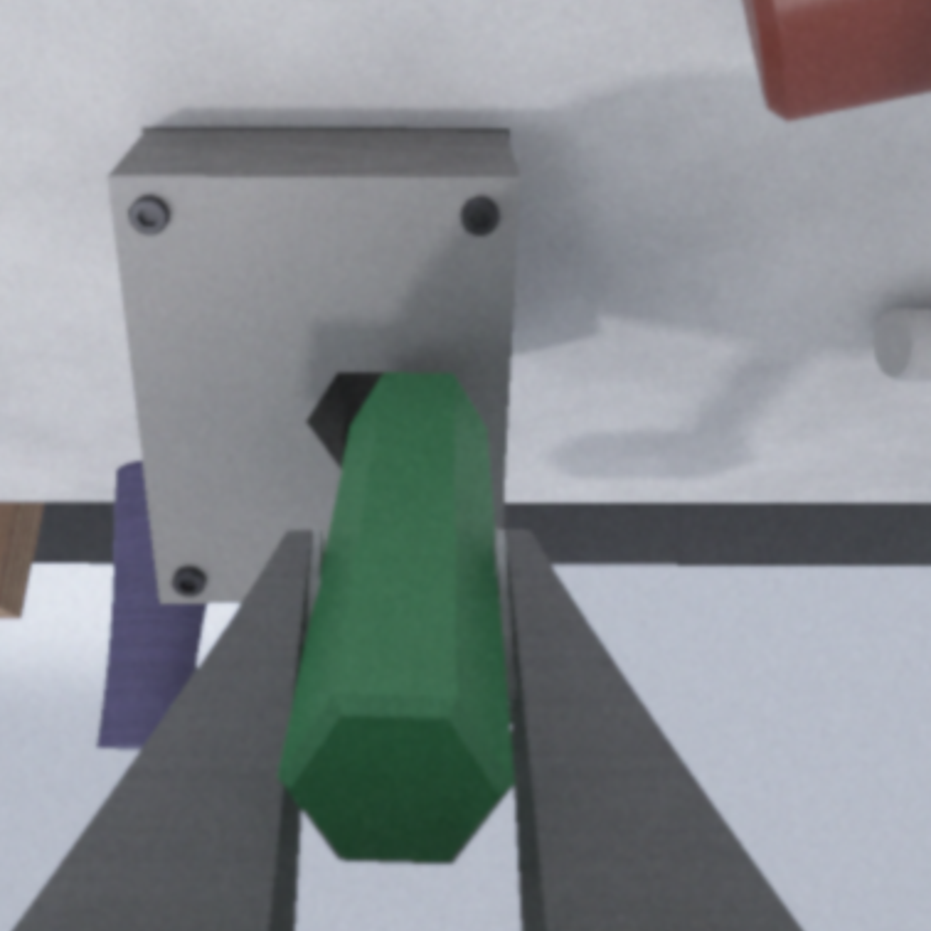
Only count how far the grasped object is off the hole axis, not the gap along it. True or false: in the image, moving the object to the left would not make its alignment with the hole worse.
True
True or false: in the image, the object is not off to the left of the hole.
True
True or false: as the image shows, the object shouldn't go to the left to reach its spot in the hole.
False
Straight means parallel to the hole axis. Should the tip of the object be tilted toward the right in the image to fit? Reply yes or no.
no
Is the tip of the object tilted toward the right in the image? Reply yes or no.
yes
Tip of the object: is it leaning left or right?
Right.
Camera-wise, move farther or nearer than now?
Farther
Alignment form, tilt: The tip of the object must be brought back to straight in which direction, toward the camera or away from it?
The tip must be brought back 7.2° toward the camera.
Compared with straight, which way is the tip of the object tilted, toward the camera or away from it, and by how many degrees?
Away from the camera, 7.2°
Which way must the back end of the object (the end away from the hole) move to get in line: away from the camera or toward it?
Away from the camera
